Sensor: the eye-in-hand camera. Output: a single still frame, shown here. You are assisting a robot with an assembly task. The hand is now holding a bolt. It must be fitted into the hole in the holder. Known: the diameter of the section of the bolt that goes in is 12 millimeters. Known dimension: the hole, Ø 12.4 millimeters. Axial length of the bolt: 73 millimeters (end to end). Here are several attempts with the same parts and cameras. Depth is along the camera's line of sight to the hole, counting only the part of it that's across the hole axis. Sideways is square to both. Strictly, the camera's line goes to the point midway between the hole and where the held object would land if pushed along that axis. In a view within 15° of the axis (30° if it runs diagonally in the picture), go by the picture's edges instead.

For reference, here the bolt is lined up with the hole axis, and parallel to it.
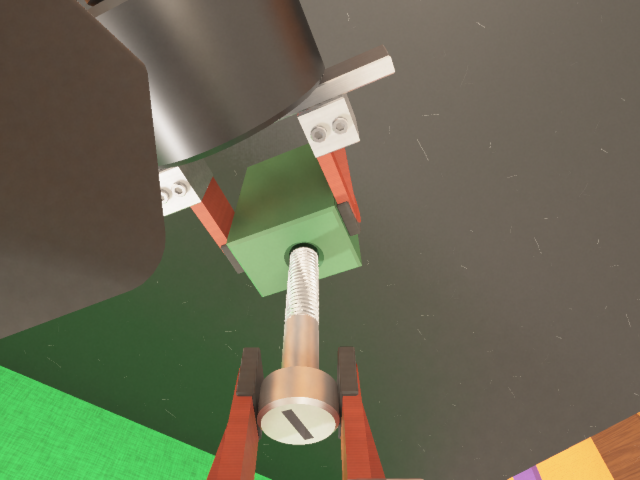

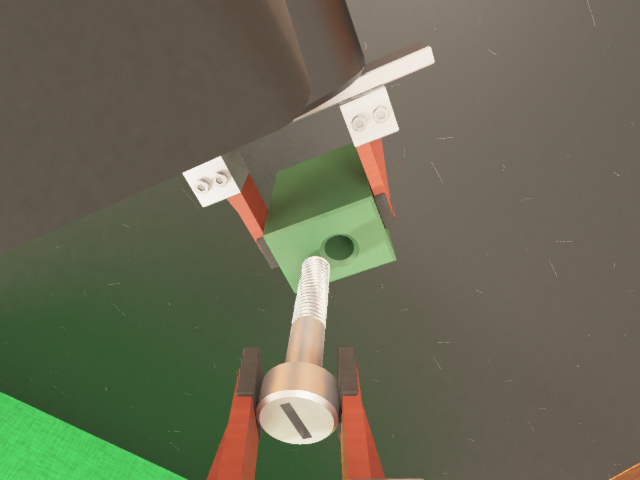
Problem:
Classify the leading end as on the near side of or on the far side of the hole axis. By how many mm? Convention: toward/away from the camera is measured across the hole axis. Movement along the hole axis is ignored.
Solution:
6.5 mm to the far side

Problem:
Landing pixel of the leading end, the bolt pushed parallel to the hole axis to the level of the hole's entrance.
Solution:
[316, 264]

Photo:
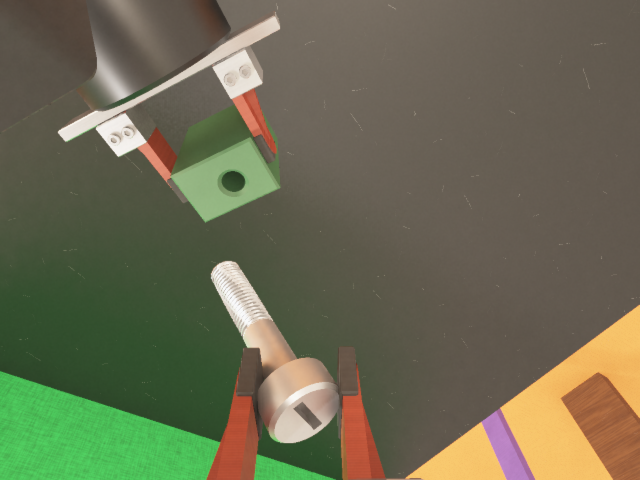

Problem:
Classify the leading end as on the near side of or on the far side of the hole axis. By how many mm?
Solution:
3.3 mm to the far side

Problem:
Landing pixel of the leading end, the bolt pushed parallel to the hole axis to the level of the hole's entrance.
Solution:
[234, 189]

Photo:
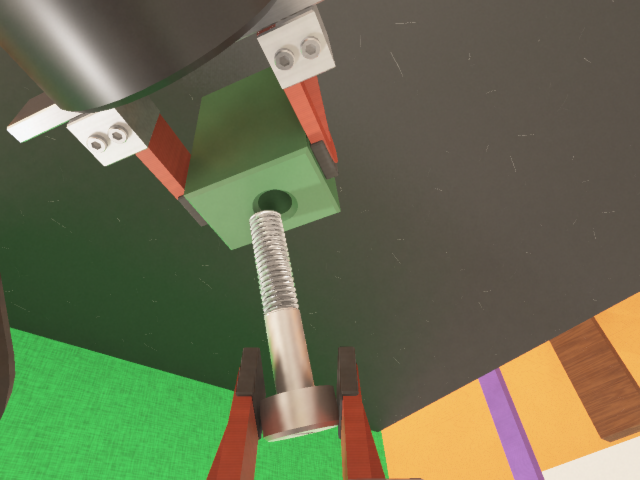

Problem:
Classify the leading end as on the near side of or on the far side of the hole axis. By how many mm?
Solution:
3.6 mm to the far side

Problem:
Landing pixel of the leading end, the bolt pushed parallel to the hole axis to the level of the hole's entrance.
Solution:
[265, 213]

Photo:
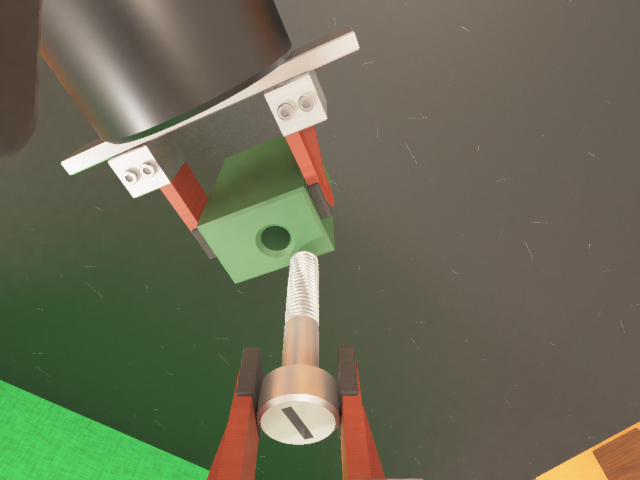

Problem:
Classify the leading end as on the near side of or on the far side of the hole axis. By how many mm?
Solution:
7.4 mm to the far side

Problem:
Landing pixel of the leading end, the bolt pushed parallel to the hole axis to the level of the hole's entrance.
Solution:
[304, 258]

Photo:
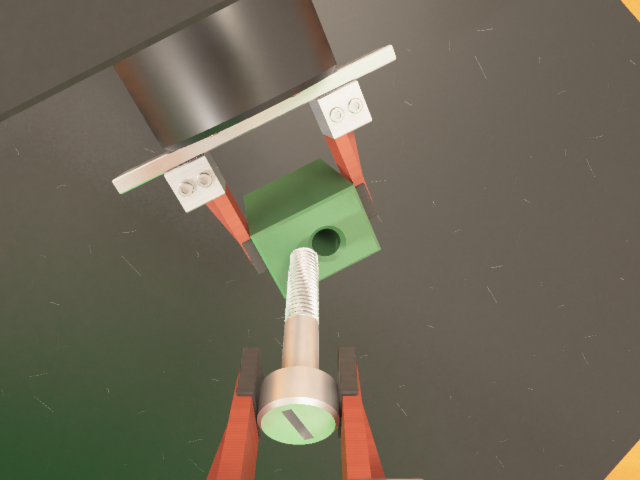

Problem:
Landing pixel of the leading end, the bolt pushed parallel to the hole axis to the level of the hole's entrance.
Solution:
[302, 255]

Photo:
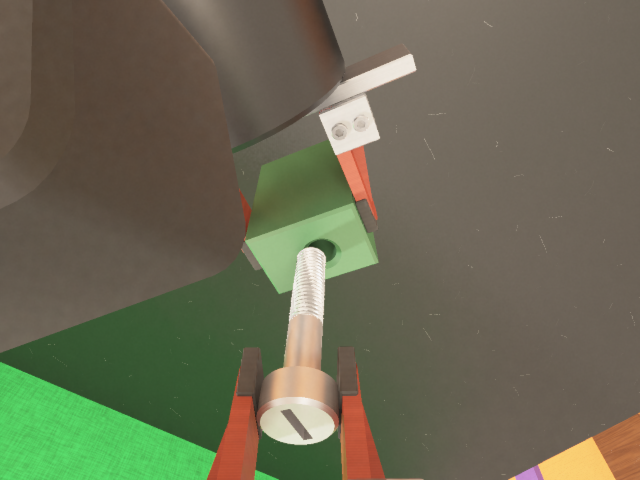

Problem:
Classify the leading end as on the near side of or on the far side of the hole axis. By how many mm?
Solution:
0.0 mm

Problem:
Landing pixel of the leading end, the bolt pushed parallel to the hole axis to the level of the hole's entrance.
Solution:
[311, 254]

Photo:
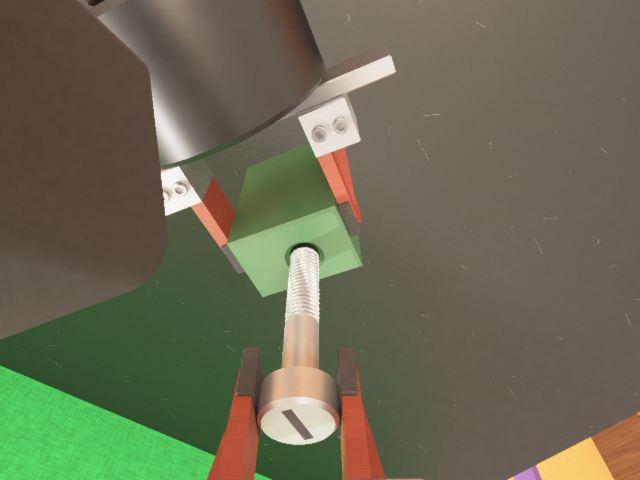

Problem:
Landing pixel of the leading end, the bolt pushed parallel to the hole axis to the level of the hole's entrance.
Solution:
[304, 257]
